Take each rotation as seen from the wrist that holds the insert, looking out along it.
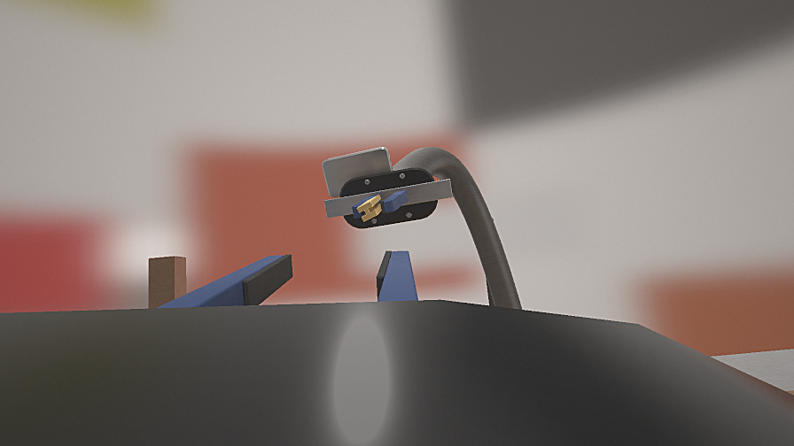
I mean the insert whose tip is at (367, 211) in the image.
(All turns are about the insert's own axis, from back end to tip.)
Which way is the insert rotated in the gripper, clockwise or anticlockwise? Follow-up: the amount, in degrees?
17° clockwise
